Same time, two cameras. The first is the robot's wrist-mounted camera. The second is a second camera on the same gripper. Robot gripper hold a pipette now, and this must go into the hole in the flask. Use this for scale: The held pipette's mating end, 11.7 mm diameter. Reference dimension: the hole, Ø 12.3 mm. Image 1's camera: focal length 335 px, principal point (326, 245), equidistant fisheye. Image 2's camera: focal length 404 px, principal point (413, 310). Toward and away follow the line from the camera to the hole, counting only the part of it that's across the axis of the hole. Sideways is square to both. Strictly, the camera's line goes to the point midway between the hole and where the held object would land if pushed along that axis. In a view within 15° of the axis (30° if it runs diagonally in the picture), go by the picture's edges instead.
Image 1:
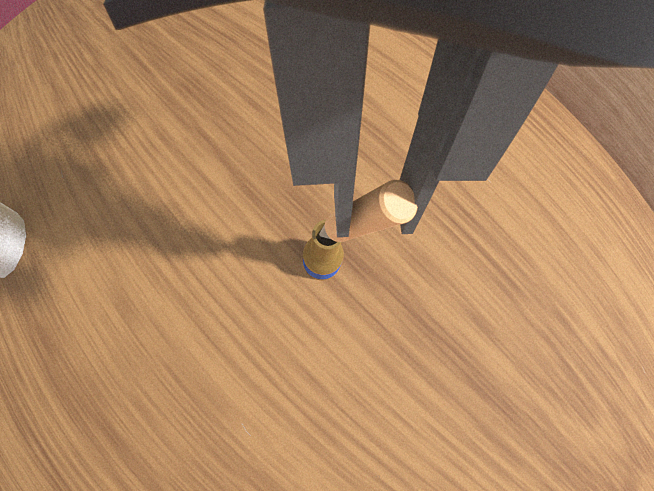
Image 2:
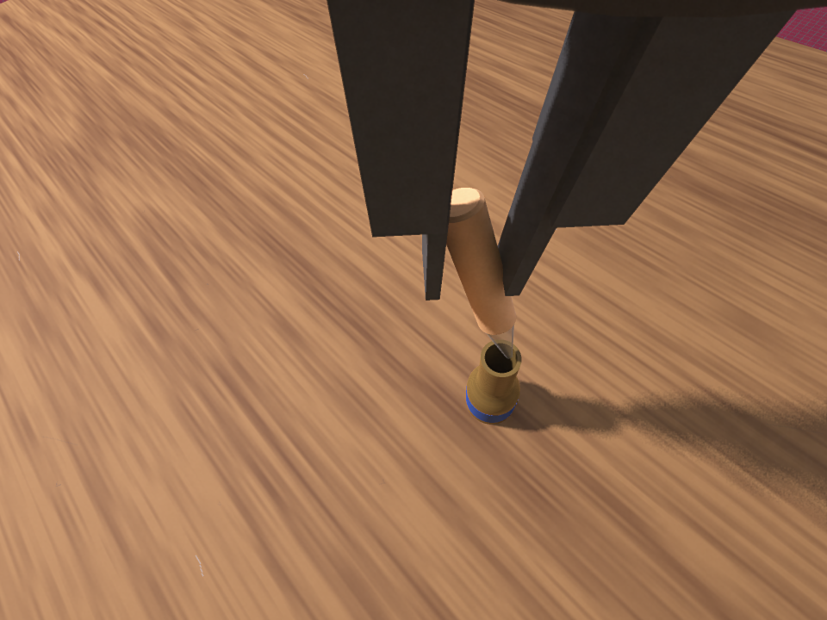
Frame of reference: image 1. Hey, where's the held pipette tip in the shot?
(321, 234)

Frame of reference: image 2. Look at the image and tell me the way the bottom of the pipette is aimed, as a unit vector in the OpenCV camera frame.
[0.34, 0.60, 0.72]

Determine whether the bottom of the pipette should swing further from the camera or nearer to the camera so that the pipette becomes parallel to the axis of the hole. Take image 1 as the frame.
Nearer

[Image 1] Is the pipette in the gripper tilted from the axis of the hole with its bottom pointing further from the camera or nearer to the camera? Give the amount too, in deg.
7.7° further

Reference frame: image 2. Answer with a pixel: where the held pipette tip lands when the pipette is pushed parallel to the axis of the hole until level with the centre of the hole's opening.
(508, 356)

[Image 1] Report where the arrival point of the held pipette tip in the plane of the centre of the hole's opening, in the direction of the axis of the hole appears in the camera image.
(321, 234)

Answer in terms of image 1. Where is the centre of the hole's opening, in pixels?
(327, 234)

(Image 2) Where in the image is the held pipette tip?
(509, 356)

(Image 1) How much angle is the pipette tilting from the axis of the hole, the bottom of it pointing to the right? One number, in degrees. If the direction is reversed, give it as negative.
-16.5

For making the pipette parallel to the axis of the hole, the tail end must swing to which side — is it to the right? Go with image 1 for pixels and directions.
No

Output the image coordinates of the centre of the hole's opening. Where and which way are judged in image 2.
(500, 357)

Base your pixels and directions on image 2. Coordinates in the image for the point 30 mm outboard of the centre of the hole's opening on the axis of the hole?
(510, 322)

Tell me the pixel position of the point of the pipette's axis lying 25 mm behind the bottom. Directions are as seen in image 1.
(339, 226)

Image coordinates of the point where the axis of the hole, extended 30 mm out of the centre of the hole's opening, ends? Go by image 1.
(333, 210)

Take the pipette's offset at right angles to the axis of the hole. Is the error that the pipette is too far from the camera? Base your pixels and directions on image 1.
No

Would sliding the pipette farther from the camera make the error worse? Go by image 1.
No

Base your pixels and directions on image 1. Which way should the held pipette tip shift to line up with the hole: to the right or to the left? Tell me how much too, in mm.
2.9 mm right

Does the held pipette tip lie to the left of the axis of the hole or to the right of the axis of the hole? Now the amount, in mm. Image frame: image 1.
2.9 mm left

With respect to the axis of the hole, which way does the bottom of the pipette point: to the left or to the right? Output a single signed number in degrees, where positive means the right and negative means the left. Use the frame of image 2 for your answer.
+17.6

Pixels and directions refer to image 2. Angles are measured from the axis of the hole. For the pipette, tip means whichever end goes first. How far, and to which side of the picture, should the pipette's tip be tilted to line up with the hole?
17.6° to the left
